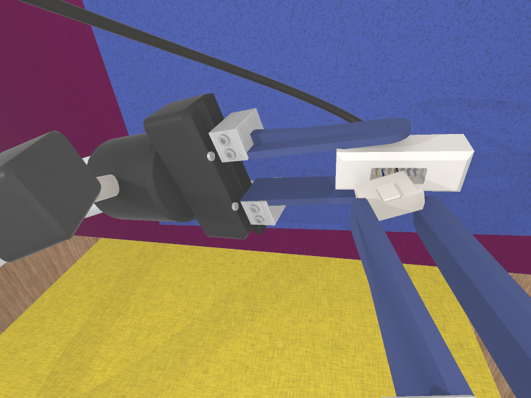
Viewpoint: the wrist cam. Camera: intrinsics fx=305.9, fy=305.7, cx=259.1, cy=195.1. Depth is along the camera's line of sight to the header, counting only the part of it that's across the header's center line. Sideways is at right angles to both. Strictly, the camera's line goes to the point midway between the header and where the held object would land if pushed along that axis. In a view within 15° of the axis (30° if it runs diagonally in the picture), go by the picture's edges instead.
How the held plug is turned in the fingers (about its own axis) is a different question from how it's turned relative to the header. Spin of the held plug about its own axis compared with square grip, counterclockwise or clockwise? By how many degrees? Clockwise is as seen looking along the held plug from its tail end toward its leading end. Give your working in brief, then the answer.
Across its leading end, its midline runs from (354, 192) to (404, 177)
Square in the fingers, that would run from (354, 185) to (404, 183)
So it's rolled about 18° counterclockwise
Answer: counterclockwise, 18 degrees

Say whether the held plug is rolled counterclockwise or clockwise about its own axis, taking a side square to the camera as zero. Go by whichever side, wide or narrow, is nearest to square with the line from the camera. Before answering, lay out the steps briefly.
Across its leading end, its midline runs from (354, 192) to (404, 177)
Square to the camera, that would run from (356, 196) to (403, 172)
So it's rolled about 16° clockwise
Answer: clockwise

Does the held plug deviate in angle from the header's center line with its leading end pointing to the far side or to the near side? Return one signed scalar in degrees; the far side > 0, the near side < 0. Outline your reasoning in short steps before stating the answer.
Leading end at (379, 184)
10 mm back along its center line: (387, 198)
If it were straight, that would be at (381, 200)
The difference has a component of 0.1 px to the near side
At about 1.97 px/mm, that's 0.1 / 1.97 = 0.1 mm
Its tail end leans asin(0.1 / 10) = 1° that way, so its leading end points to the far side
Answer: 1

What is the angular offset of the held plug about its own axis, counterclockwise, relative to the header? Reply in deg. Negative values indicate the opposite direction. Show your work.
Across its leading end, its midline runs from (354, 192) to (404, 177)
Matched to the header, that would run from (354, 187) to (404, 182)
So it's rolled about 13° counterclockwise
Answer: 13

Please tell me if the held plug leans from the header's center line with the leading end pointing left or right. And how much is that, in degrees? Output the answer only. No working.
left, 13 degrees

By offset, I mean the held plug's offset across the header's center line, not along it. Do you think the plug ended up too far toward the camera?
No

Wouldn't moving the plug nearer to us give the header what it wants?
Yes
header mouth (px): (397, 176)
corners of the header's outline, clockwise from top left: (371, 167), (427, 168), (423, 184), (369, 183)
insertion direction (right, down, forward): [0.19, -0.63, 0.75]
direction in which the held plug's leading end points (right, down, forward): [-0.01, -0.57, 0.82]
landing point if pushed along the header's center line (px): (378, 181)
